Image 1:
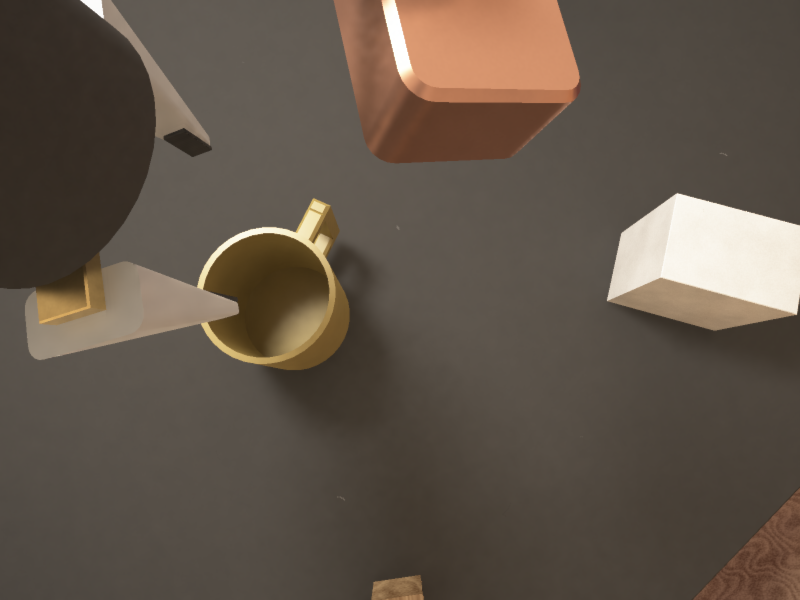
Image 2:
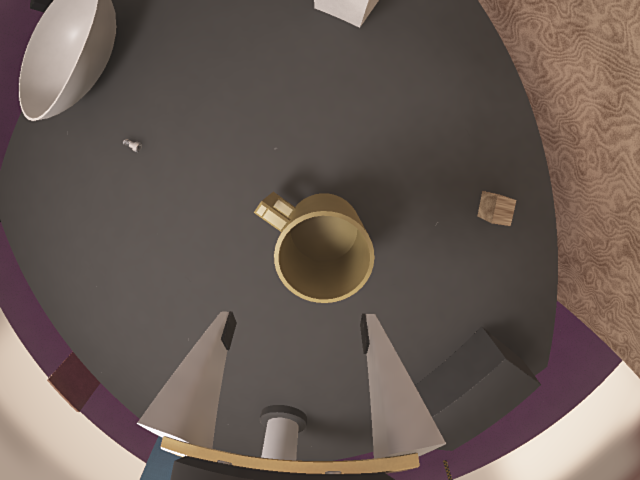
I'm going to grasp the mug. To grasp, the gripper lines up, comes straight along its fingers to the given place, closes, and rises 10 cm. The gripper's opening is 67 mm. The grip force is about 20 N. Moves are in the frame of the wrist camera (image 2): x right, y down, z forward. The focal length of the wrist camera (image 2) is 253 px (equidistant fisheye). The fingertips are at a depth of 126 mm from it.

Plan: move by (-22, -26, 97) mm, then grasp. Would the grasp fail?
No
